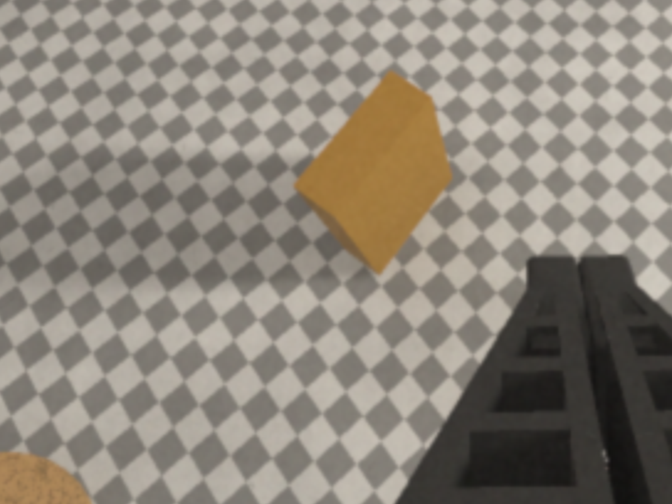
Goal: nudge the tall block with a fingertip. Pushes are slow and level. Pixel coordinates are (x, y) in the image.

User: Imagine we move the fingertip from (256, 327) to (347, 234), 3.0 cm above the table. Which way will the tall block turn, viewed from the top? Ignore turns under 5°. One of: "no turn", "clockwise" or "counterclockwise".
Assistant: no turn
